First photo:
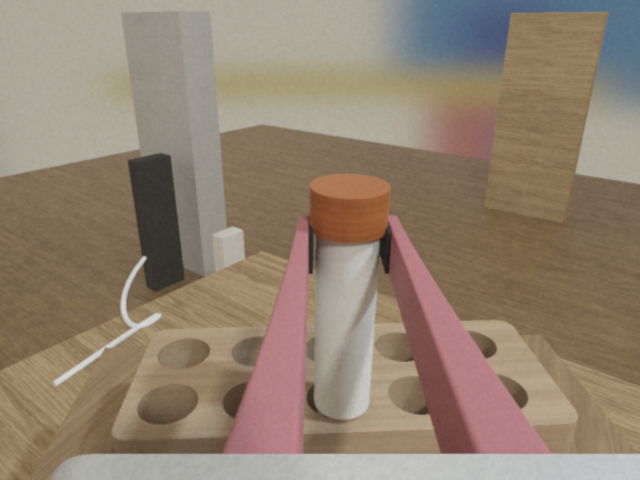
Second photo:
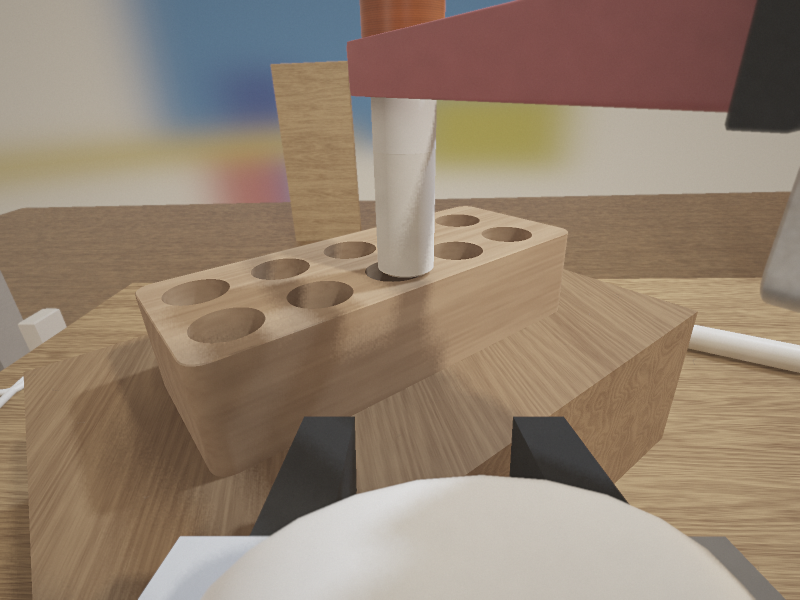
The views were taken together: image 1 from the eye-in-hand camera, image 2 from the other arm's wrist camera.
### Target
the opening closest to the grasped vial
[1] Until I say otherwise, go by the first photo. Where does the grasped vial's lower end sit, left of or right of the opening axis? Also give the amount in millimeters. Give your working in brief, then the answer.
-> Bottom at [341, 401], opening at [335, 397]
Gap along the axis ≈ 1.7 mm
Pushed straight in, it lands at [341, 404]
Its miss has a component of 6.2 px right
Scale that way ≈ 2.44 px/mm
Offset = 6.2 / 2.44 = 2.5 mm
So: Right, 2.5 mm

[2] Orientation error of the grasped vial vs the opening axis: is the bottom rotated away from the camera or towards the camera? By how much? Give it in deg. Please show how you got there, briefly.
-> If it were straight, the grasped vial would be seen about 49° from end-on
It's seen about 48° from end-on
Its upper end leans 49 - 48 = 1° towards the camera, so its bottom points away from the camera
So: Away, 1°

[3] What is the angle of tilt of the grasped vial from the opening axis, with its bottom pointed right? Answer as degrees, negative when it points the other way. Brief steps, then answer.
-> Bottom at [341, 401]
50 mm back along its center line: [345, 294]
If it were straight, that would be at [344, 292]
The difference has a component of 1.6 px right
At about 2.74 px/mm, that's 1.6 / 2.74 = 0.6 mm
Its upper end leans asin(0.6 / 50) = 1° that way, so its bottom points left
So: -1

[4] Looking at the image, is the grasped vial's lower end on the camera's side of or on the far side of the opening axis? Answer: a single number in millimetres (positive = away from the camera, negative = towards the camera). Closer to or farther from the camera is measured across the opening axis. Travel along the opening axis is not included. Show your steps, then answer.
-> The first photo: bottom at [341, 401], opening at [335, 397]
The second photo: bottom at [405, 267], opening at [394, 269]
Let g be the gap along the axis, d the offset away from the first photo's camera, and s the offset to the right in the first photo
s ≈ 2.5 mm
In the first photo it looks -1.5 mm out along the axis: 0.76 g + 0.65 d = -1.5
In the second photo it looks 4.4 mm across the axis (right is positive): -0.5 d + 0.86 s = 4.4
Solving: g = 1.9 mm, d = -4.5 mm
So: -4.5
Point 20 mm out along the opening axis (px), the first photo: [336, 357]
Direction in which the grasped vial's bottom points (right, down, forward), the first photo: [-0.01, 0.91, 0.41]
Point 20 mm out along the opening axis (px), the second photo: [392, 221]
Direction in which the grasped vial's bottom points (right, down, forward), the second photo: [0.01, 0.89, 0.45]
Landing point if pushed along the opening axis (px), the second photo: [405, 271]

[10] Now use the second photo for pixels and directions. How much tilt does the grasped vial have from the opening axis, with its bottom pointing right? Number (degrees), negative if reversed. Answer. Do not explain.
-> -1
